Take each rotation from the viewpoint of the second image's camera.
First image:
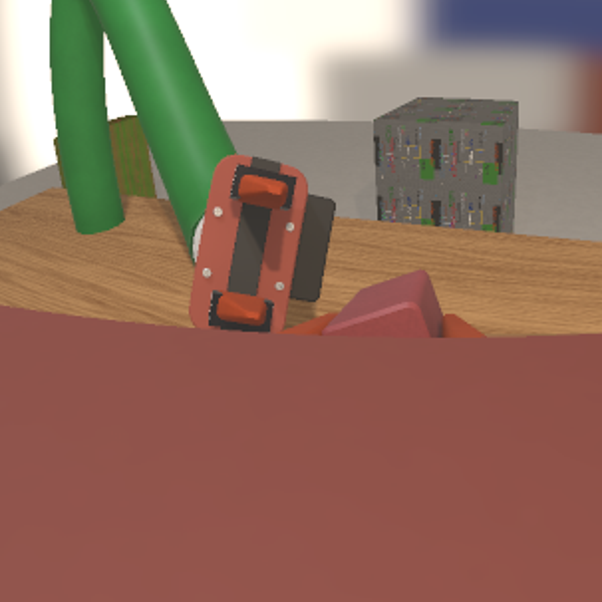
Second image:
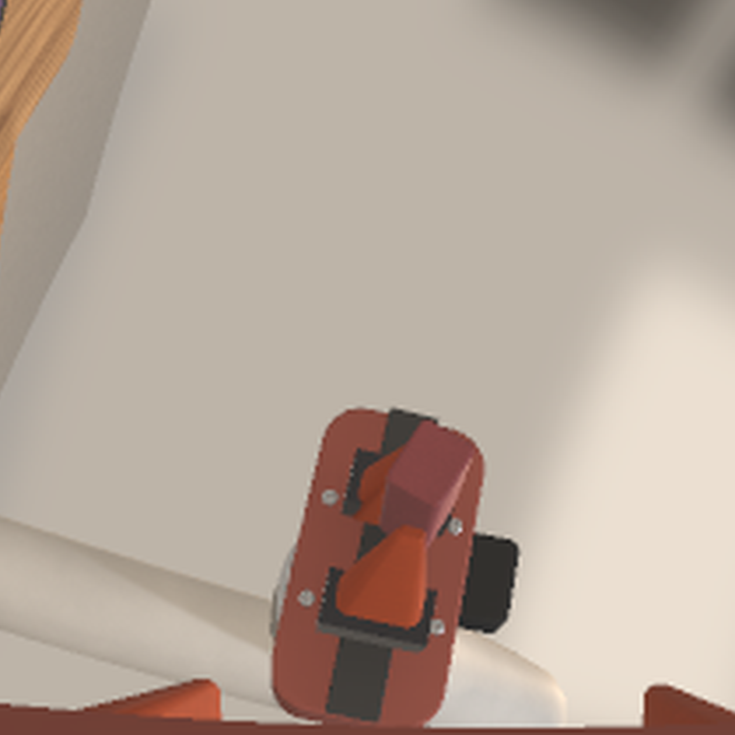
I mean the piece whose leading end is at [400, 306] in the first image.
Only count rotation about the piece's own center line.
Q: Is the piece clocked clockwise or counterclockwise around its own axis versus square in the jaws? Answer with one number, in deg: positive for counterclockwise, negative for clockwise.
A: -19
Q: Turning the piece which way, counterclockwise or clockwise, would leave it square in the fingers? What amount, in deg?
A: counterclockwise, 19 deg
